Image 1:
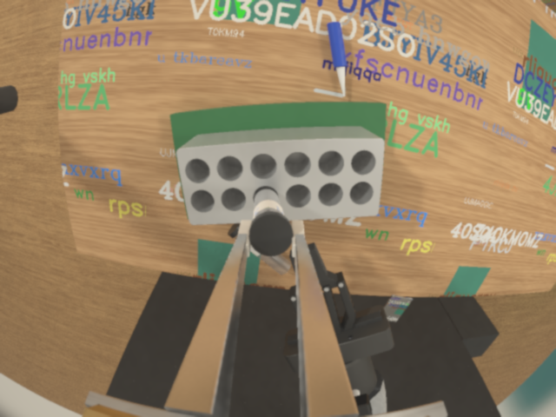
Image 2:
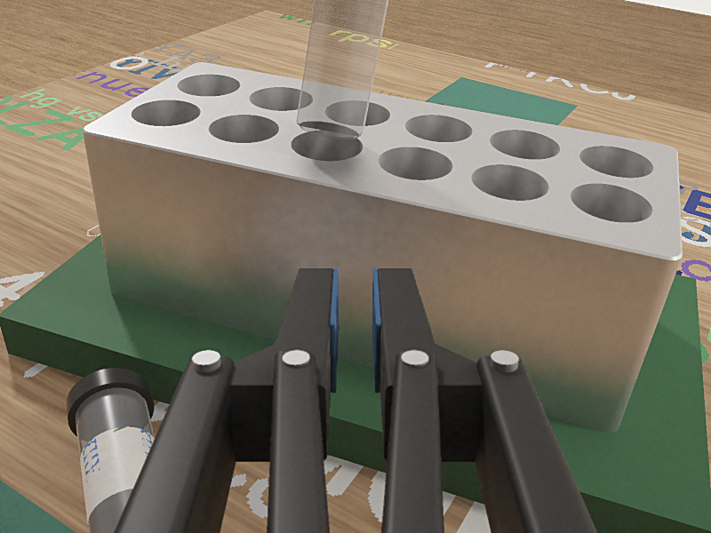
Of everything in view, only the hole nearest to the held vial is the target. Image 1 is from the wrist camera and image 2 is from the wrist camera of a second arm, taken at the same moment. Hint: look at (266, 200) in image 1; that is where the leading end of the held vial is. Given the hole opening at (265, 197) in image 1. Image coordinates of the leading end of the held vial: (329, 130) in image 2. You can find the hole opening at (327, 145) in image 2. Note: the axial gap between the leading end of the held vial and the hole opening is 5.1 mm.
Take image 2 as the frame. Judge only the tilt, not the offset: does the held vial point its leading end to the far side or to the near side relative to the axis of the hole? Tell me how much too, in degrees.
9 degrees to the near side

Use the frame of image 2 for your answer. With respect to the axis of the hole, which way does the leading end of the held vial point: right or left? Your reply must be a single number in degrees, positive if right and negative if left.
-8

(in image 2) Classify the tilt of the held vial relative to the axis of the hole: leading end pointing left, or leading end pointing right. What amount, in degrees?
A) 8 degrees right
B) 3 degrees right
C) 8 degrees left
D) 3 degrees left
C

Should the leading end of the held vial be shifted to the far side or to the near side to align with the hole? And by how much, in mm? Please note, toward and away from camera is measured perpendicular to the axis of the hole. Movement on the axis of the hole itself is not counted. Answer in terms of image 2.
0.7 mm to the far side

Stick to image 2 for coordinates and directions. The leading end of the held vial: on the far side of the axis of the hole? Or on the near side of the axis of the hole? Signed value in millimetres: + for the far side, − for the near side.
-0.7
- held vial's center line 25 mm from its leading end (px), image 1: (267, 208)
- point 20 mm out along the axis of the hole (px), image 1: (265, 208)
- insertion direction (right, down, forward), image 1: [-0.01, -0.43, 0.90]
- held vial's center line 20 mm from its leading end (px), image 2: (340, 61)
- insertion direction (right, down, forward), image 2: [-0.05, 0.82, 0.56]
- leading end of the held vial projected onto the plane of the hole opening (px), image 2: (328, 146)
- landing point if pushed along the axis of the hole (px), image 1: (266, 198)

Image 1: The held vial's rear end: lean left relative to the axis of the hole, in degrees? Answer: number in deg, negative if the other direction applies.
-2
